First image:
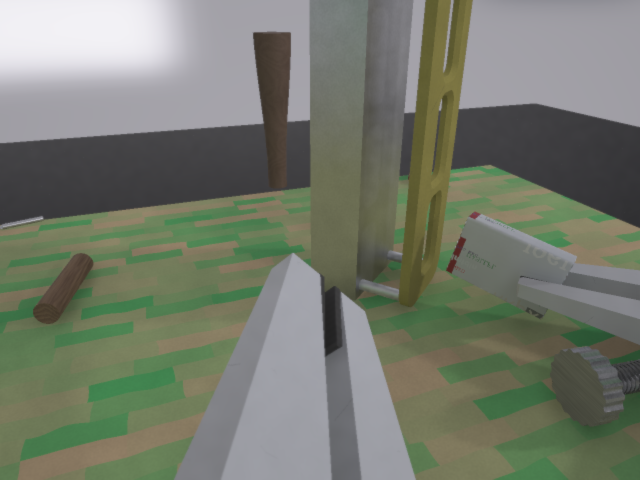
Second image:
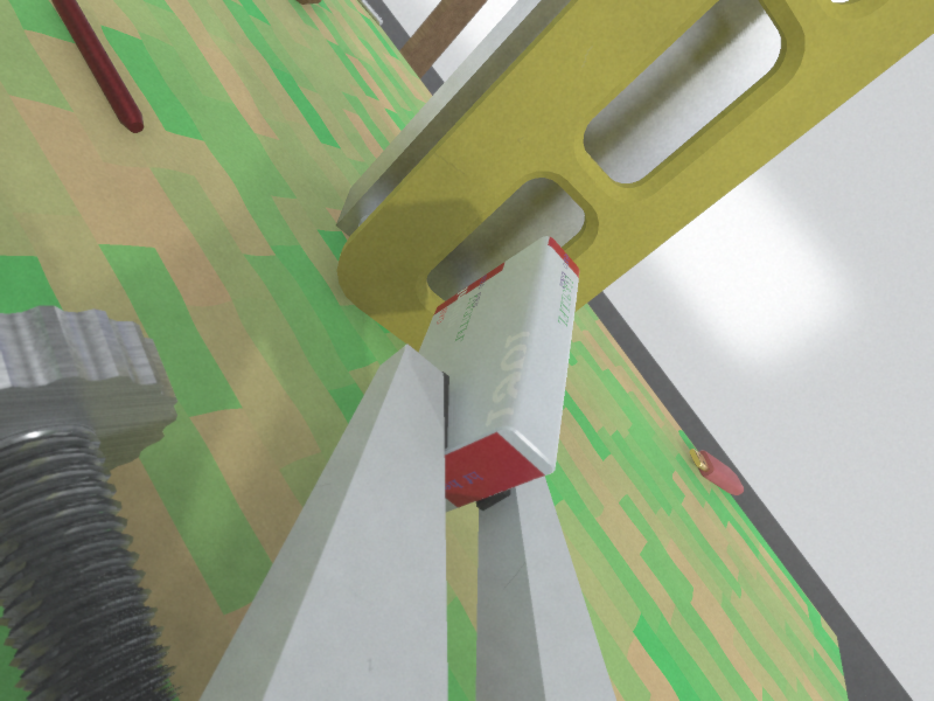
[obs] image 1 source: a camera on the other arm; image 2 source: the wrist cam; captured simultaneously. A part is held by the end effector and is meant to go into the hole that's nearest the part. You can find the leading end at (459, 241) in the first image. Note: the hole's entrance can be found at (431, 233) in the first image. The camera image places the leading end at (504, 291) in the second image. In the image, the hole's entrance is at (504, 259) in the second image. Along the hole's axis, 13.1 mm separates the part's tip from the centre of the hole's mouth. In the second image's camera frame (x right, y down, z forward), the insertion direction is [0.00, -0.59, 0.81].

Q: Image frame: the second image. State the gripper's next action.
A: Swing the part's tail end 12.8° right and 3.4° toward the camera, pivoting on its leading end. Turn it 2.9° counterclockwise, as seen from its tail end. Then guide it straight in.
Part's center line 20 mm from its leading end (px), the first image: (503, 262)
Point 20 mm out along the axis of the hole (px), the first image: (476, 243)
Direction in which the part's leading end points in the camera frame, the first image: [-0.80, -0.44, 0.41]
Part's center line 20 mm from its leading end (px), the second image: (483, 364)
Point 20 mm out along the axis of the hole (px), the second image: (510, 314)
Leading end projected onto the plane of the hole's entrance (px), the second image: (500, 257)
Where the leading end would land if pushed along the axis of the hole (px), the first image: (430, 234)

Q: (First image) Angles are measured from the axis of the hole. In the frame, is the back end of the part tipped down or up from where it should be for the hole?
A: down

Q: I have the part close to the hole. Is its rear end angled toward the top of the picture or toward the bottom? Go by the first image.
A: Bottom
